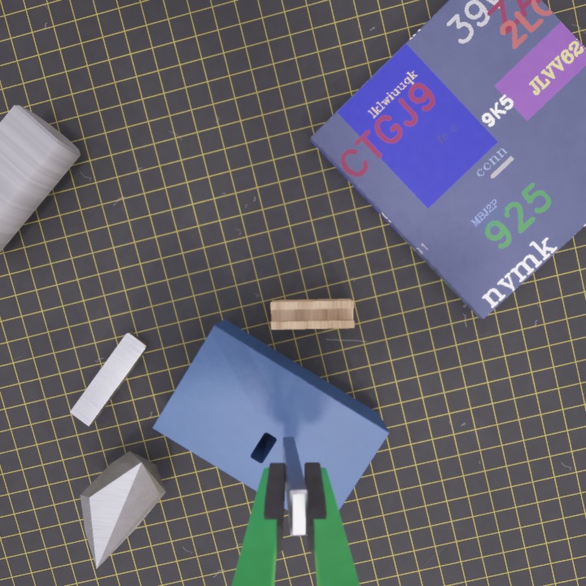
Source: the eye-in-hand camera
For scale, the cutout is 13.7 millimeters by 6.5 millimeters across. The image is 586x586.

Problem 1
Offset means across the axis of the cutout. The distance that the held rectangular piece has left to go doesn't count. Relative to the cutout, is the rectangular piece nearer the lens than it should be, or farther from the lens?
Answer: Nearer

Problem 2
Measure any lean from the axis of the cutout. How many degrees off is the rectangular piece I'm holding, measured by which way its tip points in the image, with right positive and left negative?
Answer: -4°

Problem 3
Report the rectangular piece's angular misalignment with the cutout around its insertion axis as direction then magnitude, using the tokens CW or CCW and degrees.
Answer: CCW 32

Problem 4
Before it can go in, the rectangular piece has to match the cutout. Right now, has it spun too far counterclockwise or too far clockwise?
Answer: counterclockwise

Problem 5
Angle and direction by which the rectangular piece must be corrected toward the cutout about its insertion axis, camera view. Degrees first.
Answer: 32° clockwise

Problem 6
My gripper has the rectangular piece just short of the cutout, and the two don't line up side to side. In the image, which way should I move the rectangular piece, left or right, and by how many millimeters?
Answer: Left, 11 mm

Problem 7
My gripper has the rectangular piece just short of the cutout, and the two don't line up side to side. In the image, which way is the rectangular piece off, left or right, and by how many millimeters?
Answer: Right, 11 mm

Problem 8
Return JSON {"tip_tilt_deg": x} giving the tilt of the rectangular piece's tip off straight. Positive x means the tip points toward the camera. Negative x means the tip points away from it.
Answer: {"tip_tilt_deg": -10}
